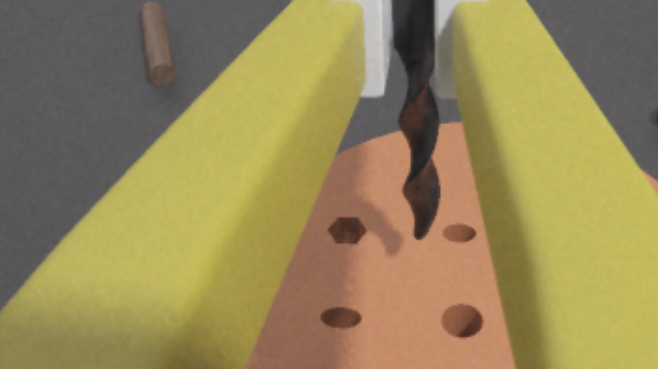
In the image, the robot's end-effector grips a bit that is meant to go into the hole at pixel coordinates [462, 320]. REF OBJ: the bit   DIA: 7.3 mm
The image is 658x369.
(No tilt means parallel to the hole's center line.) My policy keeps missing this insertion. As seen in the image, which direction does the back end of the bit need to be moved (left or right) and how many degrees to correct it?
Right, 2.9 degrees
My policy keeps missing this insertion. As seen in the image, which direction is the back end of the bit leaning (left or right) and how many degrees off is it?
Left, 2.9 degrees
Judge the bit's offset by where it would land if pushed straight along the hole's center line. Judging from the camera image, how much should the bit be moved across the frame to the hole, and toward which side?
9.1 mm toward the right
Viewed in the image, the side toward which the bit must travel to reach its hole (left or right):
Right
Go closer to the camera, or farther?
Closer.
